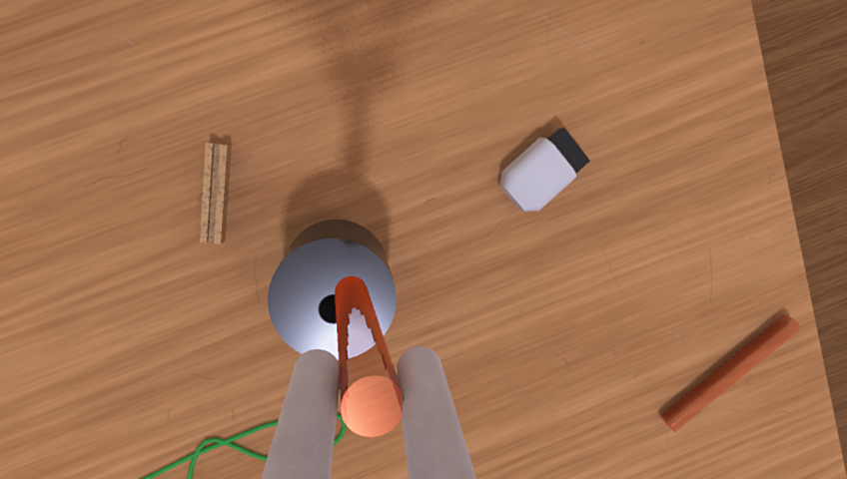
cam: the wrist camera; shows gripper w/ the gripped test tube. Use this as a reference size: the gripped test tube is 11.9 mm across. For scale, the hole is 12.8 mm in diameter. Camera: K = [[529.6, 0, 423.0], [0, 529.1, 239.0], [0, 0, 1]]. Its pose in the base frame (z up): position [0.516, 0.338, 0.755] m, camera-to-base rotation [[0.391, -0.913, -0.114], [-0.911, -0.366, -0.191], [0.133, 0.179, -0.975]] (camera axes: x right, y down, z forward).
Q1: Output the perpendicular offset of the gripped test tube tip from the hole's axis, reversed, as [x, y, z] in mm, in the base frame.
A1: [-19.6, 0.2, 0.0]
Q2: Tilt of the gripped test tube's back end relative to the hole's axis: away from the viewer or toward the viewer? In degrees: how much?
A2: 3° toward
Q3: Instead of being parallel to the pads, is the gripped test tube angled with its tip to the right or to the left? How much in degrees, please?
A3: 4° left
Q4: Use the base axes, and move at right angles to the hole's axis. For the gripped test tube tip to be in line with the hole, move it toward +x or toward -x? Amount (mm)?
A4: 19.6 mm -x
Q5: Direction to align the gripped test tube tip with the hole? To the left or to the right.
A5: left
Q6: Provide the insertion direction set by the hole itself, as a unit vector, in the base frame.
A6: [0.00, 0.00, -1.00]
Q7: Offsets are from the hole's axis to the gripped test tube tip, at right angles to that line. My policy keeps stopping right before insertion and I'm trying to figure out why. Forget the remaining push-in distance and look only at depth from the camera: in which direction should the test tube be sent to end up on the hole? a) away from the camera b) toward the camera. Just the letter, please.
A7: a
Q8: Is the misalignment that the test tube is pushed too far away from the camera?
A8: No
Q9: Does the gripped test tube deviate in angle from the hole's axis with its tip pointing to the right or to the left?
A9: left
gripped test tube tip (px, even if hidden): (351, 291)
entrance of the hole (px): (333, 309)
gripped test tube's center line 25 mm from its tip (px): (354, 308)
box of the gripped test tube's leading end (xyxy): [336, 277, 365, 305]
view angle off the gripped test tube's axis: 13°
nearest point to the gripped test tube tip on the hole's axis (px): (330, 338)
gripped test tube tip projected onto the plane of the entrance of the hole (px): (351, 268)
